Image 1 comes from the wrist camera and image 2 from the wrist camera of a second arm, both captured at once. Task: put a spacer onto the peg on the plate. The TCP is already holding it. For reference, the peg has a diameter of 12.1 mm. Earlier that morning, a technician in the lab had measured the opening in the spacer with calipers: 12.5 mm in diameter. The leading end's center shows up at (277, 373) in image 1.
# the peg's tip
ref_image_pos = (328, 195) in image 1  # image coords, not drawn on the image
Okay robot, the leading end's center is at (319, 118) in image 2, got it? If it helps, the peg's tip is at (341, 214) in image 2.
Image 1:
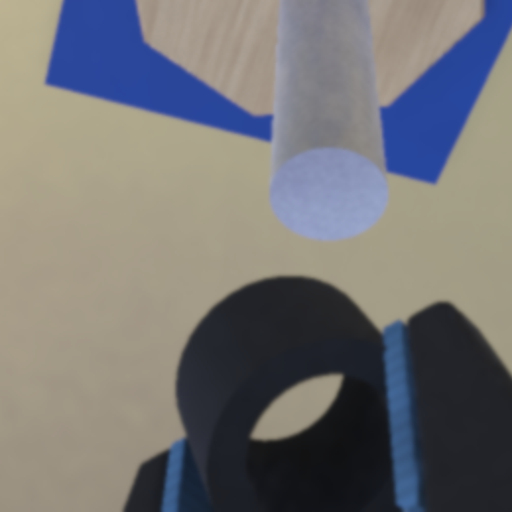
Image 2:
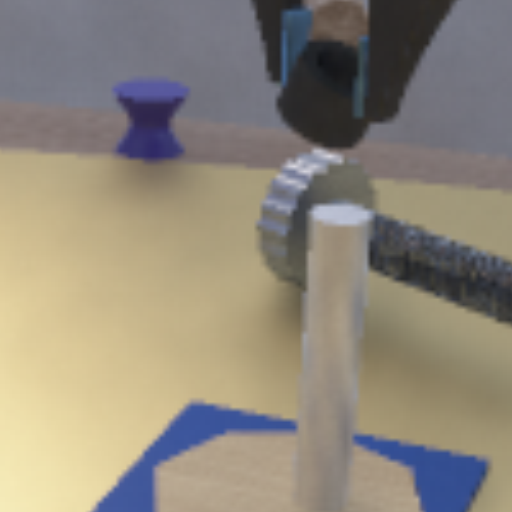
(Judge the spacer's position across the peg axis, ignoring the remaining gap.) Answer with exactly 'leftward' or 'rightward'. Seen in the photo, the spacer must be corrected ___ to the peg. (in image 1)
rightward
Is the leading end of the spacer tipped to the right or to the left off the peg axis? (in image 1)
left
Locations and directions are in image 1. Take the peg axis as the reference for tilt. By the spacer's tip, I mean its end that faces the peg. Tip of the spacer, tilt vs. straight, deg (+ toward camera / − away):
-22°
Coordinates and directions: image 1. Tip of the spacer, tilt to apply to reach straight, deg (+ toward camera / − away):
22°
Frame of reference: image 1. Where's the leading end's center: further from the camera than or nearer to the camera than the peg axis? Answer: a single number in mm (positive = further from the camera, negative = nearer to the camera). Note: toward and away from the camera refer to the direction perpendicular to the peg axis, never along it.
5.4
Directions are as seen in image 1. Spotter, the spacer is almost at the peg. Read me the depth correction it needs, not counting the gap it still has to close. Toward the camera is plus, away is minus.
+5.4 mm
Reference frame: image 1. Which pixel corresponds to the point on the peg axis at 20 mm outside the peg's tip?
(332, 349)
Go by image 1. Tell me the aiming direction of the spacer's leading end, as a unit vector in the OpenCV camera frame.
[-0.29, -0.14, 0.95]
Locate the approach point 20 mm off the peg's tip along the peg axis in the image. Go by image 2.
(347, 117)
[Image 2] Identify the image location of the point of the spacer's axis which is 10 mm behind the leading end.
(340, 80)
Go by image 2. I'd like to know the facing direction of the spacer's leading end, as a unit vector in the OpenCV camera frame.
[-0.37, 0.61, 0.70]
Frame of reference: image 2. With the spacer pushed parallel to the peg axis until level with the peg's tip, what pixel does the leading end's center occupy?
(314, 204)
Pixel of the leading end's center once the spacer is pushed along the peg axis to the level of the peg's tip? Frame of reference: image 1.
(282, 235)
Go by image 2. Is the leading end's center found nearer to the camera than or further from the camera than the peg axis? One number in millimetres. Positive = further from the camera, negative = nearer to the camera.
4.6
